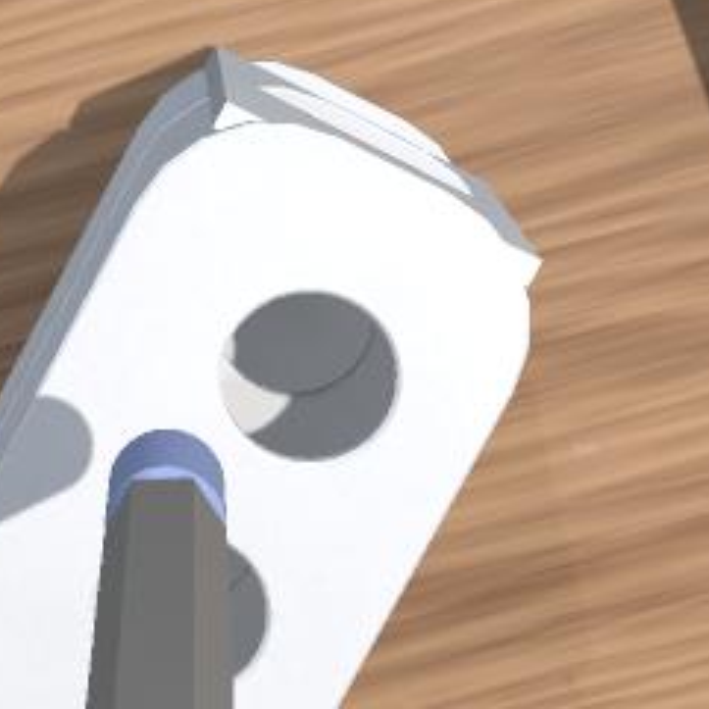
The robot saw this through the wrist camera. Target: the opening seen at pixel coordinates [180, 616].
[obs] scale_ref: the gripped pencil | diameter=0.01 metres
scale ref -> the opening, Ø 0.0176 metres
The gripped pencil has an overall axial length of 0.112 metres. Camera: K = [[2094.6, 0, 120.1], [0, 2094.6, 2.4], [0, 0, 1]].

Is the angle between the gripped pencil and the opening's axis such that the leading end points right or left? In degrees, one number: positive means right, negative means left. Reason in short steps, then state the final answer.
Leading end at (167, 480)
30 mm back along its center line: (162, 628)
If it were straight, that would be at (169, 628)
The difference has a component of 6.8 px left
At about 13.74 px/mm, that's 6.8 / 13.74 = 0.5 mm
Its back end leans asin(0.5 / 30) = 1° that way, so its leading end points right
Answer: +1
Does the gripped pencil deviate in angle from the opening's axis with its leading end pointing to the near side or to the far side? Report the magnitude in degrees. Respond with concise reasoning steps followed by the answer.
If it were straight, the gripped pencil would be seen about 21° from end-on
It's seen about 21° from end-on
Its back end leans 21 - 21 = 0°
Answer: 0°
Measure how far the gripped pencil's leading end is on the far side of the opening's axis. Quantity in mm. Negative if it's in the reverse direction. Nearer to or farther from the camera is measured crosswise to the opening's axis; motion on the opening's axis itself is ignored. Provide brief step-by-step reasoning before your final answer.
Leading end at (167, 480), opening at (180, 616)
Gap along the axis ≈ 26.8 mm
Pushed straight in, it lands at (165, 383)
Its miss has a component of 233.3 px to the near side
Scale that way ≈ 9.55 px/mm
Offset = 233.3 / 9.55 = 24.4 mm
Answer: -24.4
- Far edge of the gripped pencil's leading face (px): (167, 524)
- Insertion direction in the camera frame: [0.02, -0.13, 0.99]
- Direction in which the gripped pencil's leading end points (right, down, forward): [0.03, -0.13, 0.99]
